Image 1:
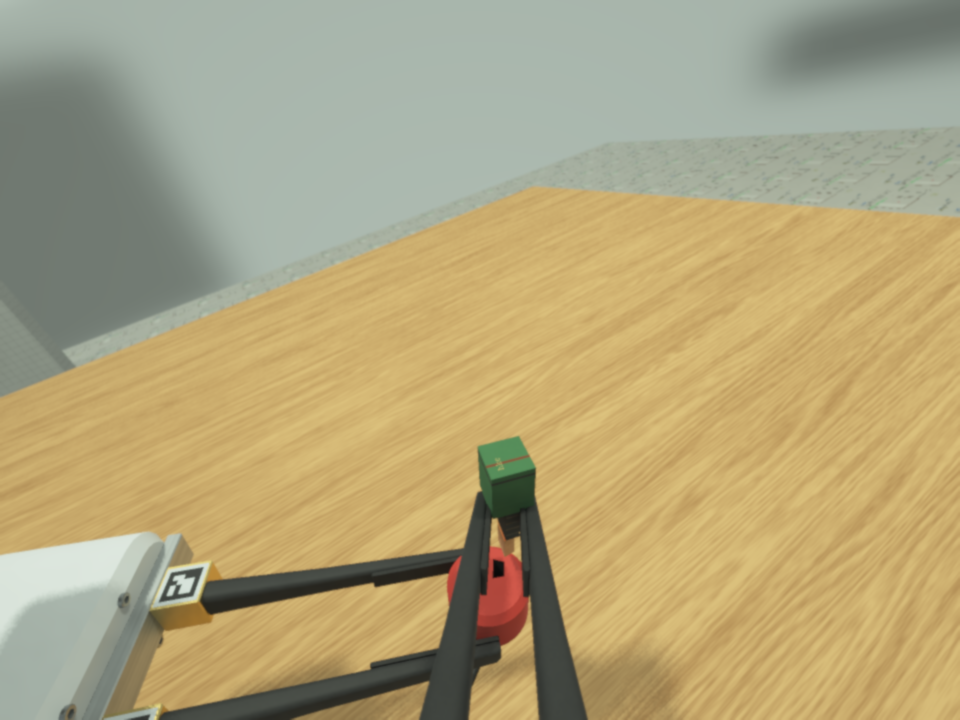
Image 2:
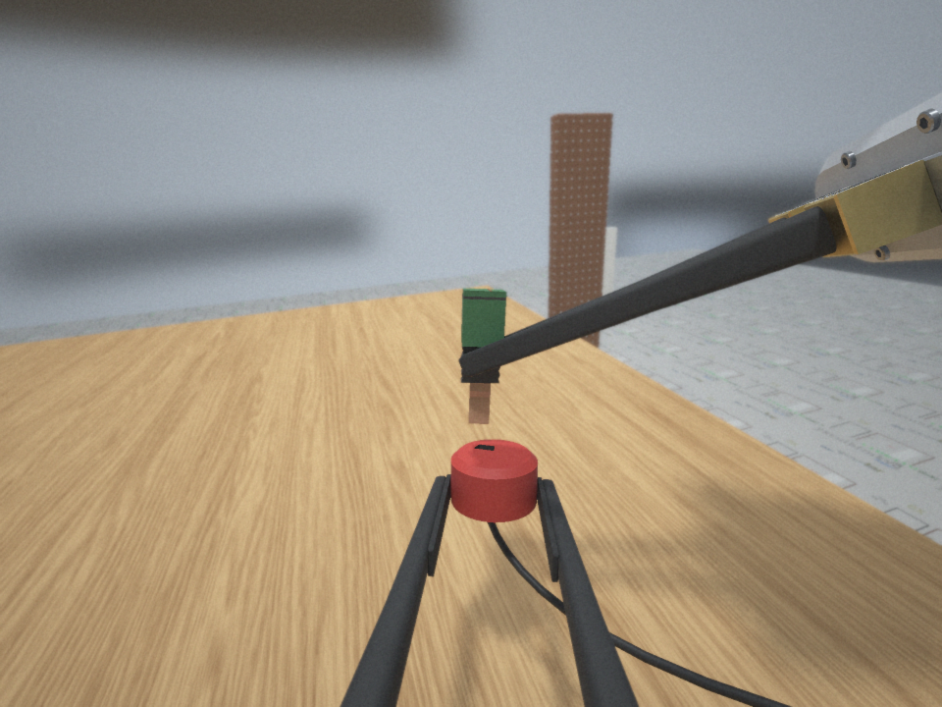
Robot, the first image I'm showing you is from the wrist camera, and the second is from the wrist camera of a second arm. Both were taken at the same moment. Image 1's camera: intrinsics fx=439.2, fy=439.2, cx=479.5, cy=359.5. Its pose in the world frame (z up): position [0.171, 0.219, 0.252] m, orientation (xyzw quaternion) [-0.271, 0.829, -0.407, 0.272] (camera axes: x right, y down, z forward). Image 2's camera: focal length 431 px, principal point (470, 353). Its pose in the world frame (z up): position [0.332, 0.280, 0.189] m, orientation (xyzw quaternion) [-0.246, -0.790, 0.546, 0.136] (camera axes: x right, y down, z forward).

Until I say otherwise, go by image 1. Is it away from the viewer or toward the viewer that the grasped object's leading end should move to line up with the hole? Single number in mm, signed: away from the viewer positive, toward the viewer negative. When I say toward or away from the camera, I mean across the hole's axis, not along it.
-3.5
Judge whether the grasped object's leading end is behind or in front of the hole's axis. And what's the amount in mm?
Behind, 3.5 mm
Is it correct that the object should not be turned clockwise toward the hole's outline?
No
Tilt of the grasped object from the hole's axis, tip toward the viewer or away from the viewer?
Away
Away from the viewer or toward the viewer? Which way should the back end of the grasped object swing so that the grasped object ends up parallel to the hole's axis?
Away
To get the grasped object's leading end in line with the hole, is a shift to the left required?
Yes
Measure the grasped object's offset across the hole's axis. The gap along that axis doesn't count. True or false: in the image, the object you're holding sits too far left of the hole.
False
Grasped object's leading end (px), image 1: (506, 547)
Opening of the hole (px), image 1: (498, 568)
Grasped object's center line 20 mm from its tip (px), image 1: (506, 513)
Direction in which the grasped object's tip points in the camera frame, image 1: [0.04, 0.82, 0.57]
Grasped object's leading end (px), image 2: (478, 422)
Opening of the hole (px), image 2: (485, 447)
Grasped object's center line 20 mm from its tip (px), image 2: (480, 369)
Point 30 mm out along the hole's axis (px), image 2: (485, 366)
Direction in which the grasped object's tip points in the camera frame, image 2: [-0.04, 0.98, 0.20]
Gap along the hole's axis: 8.3 mm
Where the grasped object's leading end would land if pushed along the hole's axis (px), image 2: (478, 443)
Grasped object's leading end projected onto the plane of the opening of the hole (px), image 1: (506, 560)
